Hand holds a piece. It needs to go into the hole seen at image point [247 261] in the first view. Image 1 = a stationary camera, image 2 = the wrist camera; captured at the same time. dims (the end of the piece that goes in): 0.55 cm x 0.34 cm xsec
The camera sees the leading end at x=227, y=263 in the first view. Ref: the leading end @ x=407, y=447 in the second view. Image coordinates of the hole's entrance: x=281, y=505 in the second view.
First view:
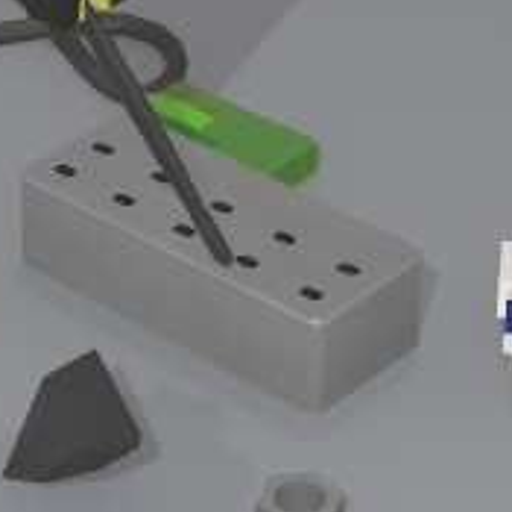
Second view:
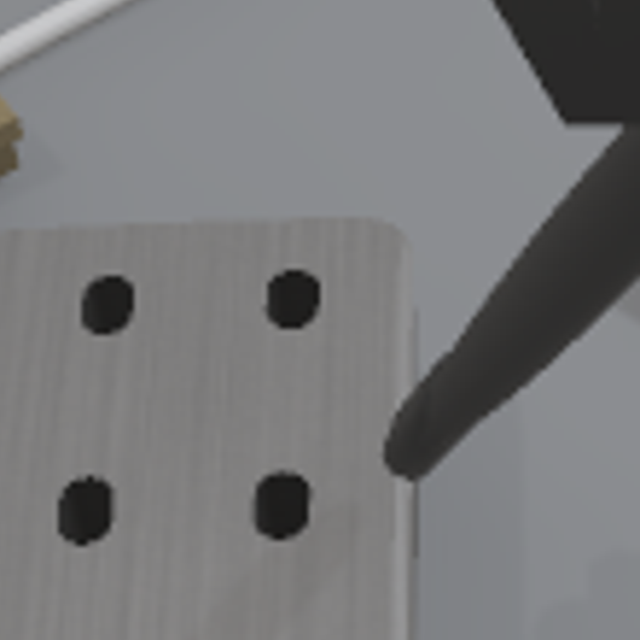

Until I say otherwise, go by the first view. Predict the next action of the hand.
Swing the piece's back end 28.1 deg right and 5.7 deg towards the camera, pivoting on its leading end. Turn it 16.1 deg counterclockwise, as seen from its back end. Move the piece 4.3 mm right and 7.0 mm away from the camera. Then slide it straight in.
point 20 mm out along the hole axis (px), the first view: x=249, y=183
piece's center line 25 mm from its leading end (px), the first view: x=174, y=170
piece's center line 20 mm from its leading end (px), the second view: x=484, y=362
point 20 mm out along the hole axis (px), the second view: x=259, y=294
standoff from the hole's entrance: 4.2 mm
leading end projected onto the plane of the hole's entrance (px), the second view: x=408, y=488
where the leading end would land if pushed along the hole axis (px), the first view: x=227, y=279
